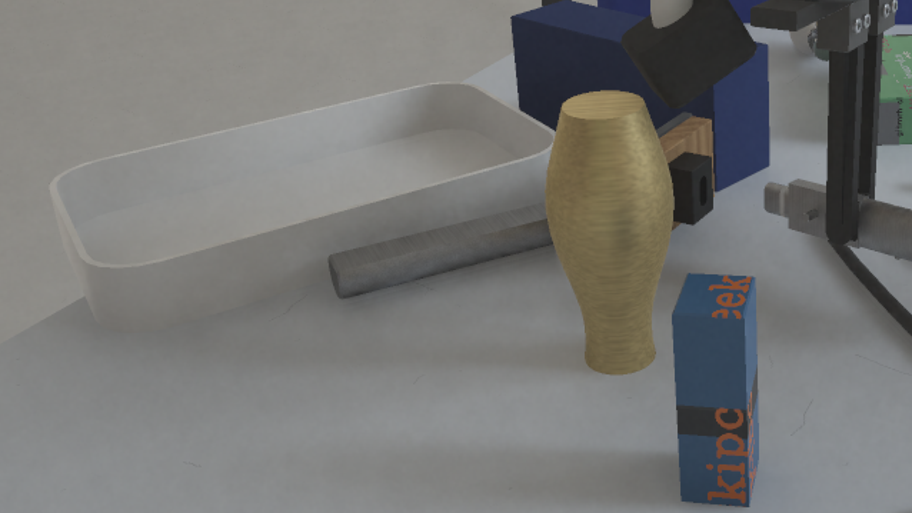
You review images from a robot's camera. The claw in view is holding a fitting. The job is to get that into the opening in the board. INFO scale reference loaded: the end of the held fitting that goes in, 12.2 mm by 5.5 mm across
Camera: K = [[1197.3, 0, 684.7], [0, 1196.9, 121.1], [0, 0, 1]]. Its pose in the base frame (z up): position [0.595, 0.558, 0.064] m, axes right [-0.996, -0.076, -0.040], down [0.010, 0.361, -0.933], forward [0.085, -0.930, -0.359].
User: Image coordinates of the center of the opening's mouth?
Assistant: [703, 191]

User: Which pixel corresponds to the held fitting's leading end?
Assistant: [768, 196]

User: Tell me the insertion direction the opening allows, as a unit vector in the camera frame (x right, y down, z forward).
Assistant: [-0.87, -0.15, 0.47]

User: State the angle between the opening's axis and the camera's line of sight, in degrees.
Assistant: 63°

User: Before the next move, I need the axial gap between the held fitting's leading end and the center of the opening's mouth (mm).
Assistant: 29.2 mm

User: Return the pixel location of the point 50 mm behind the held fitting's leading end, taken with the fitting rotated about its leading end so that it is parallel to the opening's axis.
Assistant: [893, 221]

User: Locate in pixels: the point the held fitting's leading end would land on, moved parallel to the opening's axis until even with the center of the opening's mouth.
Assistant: [701, 183]

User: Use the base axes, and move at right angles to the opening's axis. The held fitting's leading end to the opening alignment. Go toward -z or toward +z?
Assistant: -z

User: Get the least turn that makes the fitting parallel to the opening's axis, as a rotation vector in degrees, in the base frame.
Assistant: [-1, -2, 11]

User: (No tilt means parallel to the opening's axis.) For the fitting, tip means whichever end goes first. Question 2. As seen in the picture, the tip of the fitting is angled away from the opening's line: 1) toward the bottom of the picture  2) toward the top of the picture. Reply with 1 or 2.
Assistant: 2

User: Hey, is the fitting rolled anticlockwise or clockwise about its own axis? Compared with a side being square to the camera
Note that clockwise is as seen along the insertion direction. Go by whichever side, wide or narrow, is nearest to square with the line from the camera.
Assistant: Anticlockwise

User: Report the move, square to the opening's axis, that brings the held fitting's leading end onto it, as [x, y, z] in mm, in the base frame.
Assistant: [-0.6, -1.3, -3.7]

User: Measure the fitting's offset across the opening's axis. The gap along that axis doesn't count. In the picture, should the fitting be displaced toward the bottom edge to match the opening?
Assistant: Yes

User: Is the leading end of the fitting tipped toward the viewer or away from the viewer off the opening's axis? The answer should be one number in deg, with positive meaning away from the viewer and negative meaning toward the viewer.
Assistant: 11

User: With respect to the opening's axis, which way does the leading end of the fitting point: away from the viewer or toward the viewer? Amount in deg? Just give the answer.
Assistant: Away, 11°

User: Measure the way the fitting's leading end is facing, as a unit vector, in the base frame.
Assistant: [0.81, -0.59, -0.03]

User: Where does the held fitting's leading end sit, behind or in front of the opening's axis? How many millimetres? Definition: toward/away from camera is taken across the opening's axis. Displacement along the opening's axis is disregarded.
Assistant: In front, 2.9 mm

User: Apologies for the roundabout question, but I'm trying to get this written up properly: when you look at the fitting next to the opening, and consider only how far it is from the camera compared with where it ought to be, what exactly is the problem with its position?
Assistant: It's too close to the camera
